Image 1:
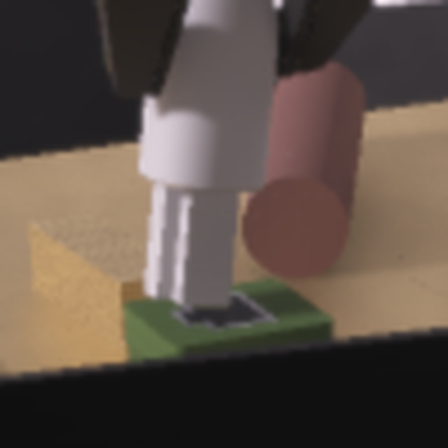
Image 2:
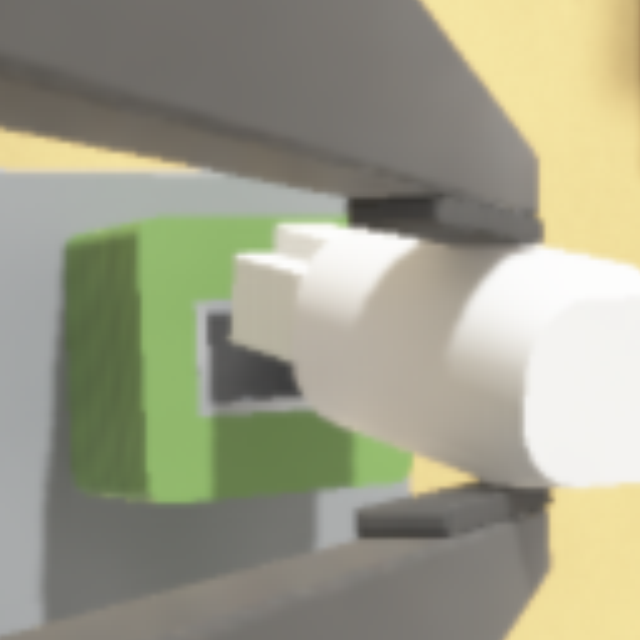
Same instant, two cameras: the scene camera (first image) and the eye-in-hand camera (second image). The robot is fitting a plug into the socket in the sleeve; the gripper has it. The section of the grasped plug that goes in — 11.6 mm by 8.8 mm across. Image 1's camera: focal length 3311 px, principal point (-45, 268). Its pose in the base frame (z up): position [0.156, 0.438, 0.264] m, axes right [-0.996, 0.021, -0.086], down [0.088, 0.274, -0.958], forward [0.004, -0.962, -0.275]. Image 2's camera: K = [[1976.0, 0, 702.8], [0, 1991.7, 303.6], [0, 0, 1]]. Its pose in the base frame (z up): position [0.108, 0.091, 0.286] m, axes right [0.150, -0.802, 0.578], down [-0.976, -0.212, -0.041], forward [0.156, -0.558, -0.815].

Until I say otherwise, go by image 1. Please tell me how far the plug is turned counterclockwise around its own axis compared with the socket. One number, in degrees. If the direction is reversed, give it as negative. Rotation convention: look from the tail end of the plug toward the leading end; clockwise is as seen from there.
-0.9
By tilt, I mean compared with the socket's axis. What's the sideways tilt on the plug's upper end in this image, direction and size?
Right, 8.8°
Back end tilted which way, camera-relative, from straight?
Away from the camera.
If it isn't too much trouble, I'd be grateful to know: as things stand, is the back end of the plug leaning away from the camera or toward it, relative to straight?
Away
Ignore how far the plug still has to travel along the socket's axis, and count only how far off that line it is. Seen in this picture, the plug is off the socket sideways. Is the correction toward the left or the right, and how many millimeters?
Toward the right, 4.5 mm
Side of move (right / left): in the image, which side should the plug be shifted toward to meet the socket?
Right
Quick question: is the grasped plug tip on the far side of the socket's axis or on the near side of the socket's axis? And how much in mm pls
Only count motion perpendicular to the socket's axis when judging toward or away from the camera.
Near side, 0.7 mm
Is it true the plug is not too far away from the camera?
Yes
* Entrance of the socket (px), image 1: (226, 311)
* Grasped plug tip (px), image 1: (191, 298)
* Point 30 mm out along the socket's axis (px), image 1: (211, 85)
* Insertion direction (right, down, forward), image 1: [0.09, 0.96, 0.27]
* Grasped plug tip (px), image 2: (299, 296)
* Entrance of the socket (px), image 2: (280, 354)
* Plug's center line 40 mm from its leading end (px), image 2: (601, 385)
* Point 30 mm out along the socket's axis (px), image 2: (462, 345)
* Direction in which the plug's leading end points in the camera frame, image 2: [-0.63, -0.14, 0.76]
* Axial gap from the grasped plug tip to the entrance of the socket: 2.3 mm
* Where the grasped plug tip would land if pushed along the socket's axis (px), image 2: (287, 297)
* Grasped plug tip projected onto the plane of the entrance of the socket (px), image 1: (192, 315)
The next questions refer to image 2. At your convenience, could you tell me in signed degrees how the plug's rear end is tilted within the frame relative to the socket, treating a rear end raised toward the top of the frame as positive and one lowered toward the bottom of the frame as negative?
-10.8°
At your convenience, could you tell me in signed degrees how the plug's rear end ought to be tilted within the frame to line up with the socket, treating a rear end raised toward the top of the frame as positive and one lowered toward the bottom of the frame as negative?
+10.8°
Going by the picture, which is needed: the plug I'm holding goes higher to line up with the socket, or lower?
lower
